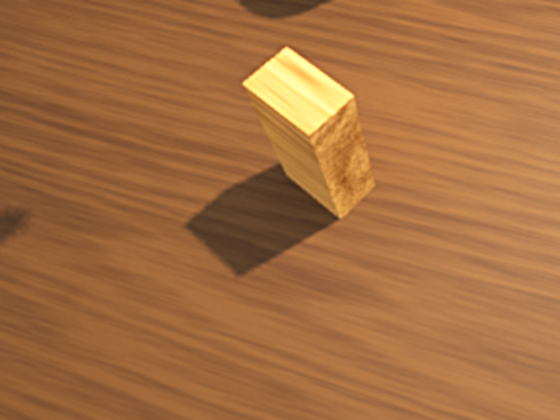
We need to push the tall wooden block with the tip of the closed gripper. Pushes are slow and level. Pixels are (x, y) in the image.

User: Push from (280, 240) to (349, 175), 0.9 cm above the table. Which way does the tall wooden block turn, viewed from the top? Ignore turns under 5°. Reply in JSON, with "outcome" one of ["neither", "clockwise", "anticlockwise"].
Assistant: {"outcome": "anticlockwise"}
